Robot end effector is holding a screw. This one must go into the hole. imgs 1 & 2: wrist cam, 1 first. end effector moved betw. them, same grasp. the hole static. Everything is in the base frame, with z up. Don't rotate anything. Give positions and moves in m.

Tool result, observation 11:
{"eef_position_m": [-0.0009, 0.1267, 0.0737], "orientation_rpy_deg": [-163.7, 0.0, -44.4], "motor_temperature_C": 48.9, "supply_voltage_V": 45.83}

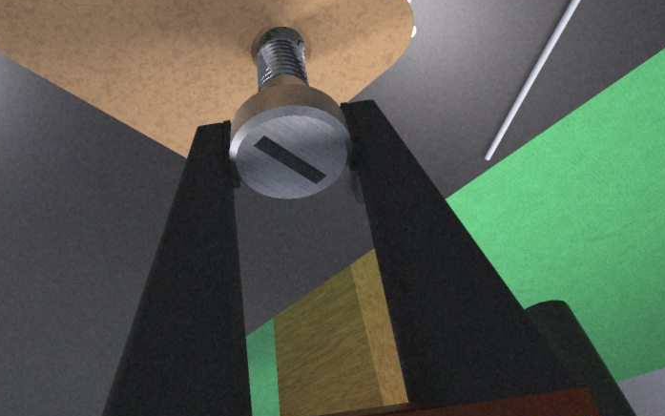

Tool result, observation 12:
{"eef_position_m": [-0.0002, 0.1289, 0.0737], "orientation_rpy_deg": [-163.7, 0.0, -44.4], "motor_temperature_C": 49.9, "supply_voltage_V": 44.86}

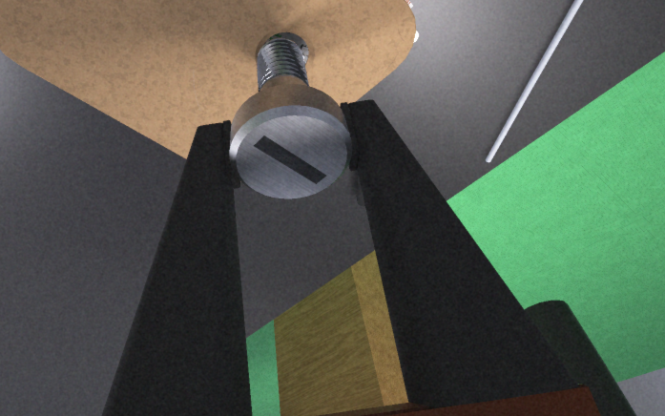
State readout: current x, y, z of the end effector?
[-0.0002, 0.1289, 0.0737]
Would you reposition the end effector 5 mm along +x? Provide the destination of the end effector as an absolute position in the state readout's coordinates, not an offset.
[0.0048, 0.1289, 0.0737]
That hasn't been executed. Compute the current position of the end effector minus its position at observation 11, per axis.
[0.0007, 0.0022, 0.0000]
